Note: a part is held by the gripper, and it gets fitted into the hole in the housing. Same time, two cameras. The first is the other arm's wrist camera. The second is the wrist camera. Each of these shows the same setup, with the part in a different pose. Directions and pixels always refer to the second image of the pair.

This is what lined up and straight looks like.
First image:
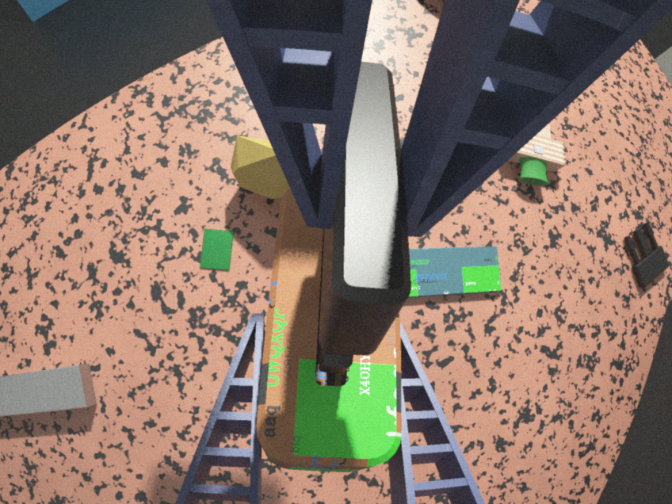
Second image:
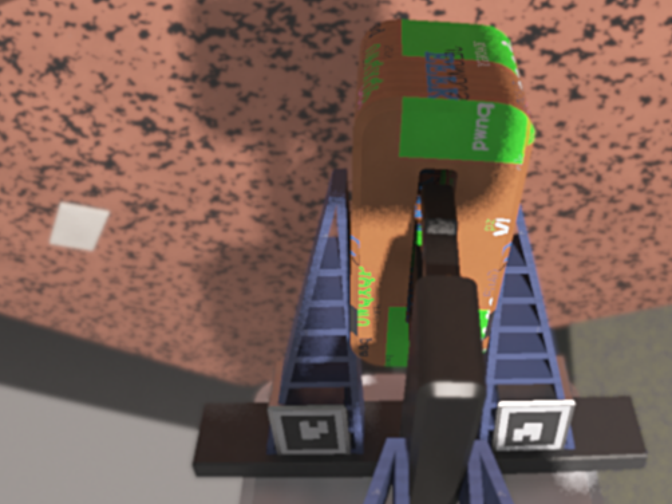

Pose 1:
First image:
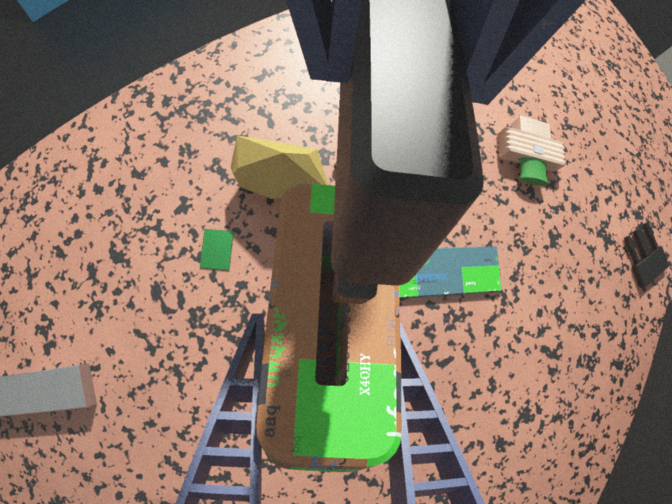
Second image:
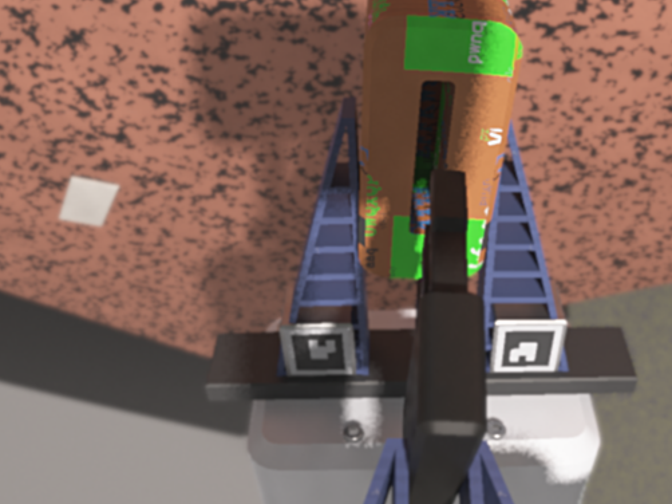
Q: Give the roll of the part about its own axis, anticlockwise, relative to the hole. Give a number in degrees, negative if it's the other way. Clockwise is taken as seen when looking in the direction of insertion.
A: 0
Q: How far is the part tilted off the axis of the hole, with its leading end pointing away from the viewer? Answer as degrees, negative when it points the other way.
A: -11
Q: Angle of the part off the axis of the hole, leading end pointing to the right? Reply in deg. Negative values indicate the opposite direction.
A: 3
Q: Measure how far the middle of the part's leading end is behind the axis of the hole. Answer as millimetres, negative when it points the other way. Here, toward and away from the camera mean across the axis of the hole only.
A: -4.1
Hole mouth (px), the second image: (430, 163)
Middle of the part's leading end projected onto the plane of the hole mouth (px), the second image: (433, 145)
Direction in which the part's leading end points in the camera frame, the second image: [0.03, -0.91, 0.42]

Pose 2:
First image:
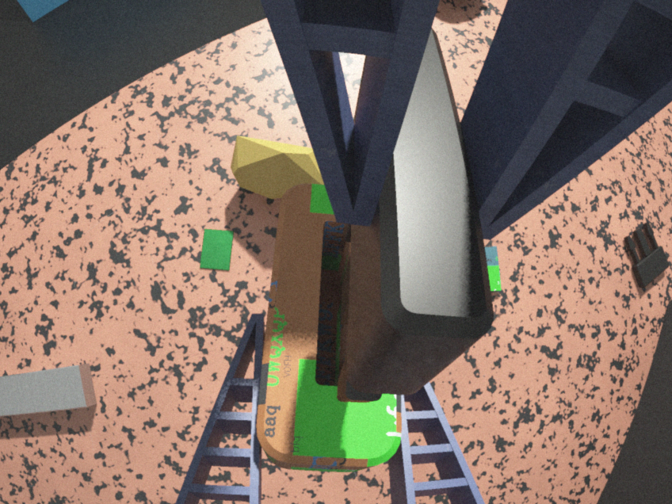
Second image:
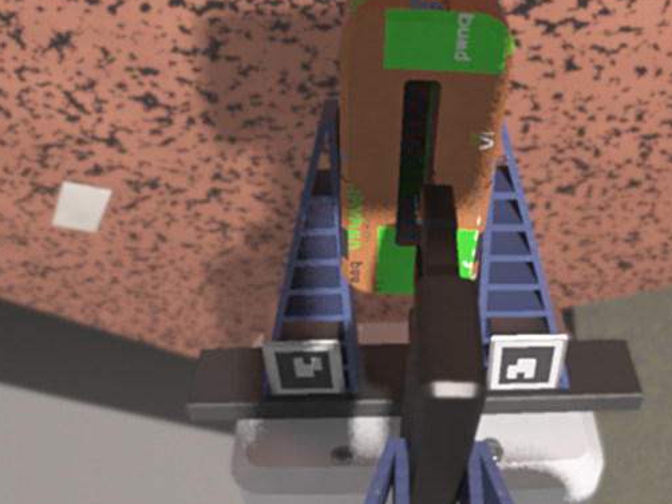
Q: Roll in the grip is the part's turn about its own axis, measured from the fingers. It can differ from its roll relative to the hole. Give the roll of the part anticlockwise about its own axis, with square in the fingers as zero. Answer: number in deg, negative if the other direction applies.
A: 0
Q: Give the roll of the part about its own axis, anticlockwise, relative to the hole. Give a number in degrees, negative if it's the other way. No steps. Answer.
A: -1
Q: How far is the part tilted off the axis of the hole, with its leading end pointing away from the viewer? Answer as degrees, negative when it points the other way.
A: 0
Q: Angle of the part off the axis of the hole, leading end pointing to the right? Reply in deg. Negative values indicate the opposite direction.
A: 0
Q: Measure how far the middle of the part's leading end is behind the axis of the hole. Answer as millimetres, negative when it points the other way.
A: 7.8
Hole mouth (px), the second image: (416, 170)
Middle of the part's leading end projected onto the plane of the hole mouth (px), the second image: (426, 206)
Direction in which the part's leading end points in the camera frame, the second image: [0.00, -0.81, 0.58]
